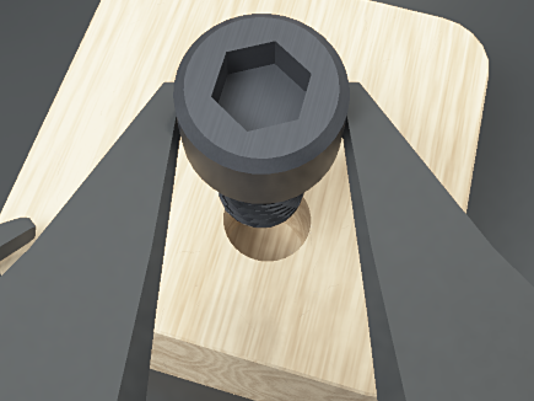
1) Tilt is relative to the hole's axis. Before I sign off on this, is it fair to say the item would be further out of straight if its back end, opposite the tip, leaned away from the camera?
No
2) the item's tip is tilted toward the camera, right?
no
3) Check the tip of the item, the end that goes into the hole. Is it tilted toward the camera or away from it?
Away from it
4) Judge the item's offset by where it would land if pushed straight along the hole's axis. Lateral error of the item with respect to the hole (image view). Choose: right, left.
Left
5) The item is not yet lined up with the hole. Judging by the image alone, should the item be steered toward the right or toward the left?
Toward the right
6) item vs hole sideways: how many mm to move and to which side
1.5 mm, right
